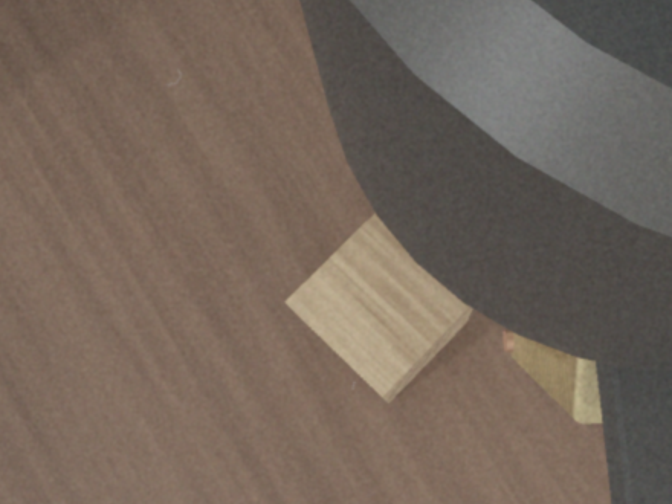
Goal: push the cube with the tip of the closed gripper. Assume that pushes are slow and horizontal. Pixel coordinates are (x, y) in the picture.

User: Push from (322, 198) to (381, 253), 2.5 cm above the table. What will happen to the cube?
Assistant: It slides, and turns clockwise by about 20° (seen from above).
